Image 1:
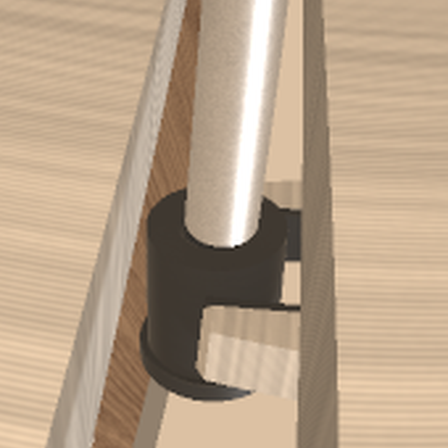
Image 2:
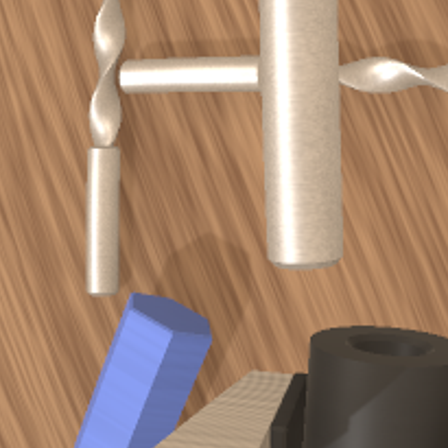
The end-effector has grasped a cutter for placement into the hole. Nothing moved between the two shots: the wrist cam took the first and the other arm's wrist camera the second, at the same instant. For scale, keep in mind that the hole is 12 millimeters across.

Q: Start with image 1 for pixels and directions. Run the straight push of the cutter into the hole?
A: No. Swing the cutter's back end 2.6° left and 5.8° farther from the camera, pivoting on its leading end. Move the cutter 0.7 mm left and 13.9 mm farther from the camera. Then guide it straight in.
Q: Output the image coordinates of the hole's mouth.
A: [217, 225]
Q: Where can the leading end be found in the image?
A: [221, 225]
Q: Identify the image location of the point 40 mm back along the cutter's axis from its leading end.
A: [243, 21]
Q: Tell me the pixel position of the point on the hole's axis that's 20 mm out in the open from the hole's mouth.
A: [220, 135]
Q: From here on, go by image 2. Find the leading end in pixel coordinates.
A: [306, 264]
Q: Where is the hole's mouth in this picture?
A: [390, 344]
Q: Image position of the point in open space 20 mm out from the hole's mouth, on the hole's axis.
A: [402, 215]
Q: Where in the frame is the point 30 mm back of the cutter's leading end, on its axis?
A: [299, 64]
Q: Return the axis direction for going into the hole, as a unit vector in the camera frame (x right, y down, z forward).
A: [-0.08, 0.98, 0.21]
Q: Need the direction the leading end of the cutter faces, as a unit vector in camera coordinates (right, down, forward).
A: [0.02, 0.97, 0.25]
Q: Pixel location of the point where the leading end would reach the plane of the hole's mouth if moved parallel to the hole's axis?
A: [300, 337]
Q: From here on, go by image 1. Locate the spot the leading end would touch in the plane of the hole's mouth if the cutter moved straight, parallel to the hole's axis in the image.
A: [218, 276]
